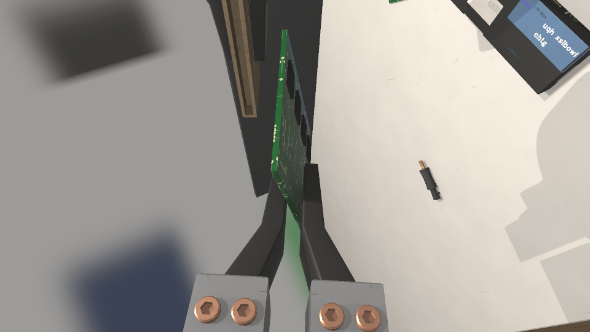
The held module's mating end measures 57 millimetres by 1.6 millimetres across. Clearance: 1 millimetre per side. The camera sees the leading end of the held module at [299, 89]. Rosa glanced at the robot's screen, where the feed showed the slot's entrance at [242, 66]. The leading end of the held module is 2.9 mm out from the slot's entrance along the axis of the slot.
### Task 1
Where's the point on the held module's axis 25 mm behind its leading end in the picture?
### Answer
[296, 143]
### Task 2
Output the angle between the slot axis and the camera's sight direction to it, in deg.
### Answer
44.6
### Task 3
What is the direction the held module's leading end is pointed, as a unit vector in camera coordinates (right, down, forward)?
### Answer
[0.03, -0.88, 0.48]
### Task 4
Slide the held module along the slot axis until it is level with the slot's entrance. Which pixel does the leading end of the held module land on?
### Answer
[299, 84]
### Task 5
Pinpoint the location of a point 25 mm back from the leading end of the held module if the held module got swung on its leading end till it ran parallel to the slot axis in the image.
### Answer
[298, 142]
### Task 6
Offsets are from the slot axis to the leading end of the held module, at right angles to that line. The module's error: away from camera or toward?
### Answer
Away from the camera.
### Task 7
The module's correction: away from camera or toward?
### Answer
Toward the camera.
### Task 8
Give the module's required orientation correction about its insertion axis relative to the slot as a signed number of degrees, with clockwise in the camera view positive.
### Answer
11.2°
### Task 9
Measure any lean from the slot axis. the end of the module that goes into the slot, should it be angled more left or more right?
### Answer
left
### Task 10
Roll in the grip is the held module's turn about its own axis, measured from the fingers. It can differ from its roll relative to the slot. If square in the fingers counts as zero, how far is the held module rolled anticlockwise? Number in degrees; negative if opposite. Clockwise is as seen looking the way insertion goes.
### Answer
+11.2
